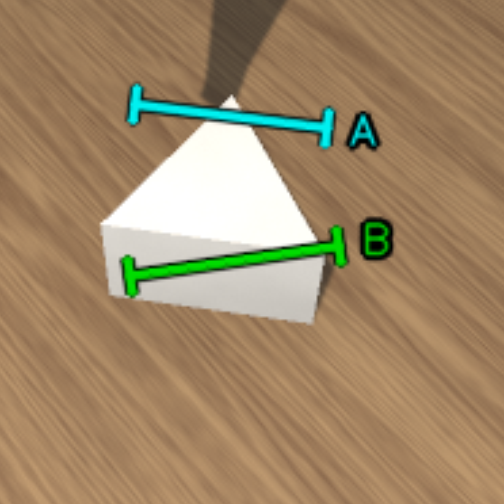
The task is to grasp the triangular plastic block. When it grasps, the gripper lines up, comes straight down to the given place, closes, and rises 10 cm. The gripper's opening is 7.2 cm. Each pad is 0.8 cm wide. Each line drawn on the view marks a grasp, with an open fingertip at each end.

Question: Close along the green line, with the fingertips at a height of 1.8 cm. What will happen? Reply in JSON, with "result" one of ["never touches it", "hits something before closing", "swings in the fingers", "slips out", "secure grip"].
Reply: {"result": "hits something before closing"}
